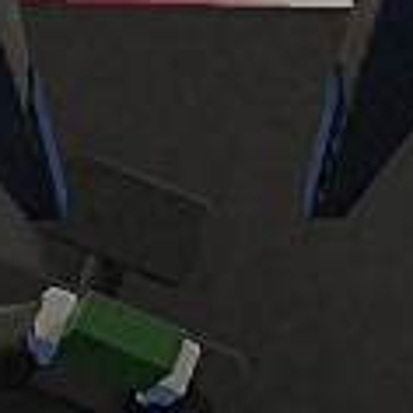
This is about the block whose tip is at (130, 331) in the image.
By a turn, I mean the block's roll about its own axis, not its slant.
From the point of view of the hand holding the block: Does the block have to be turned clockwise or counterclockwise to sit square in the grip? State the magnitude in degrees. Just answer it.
1 degree clockwise
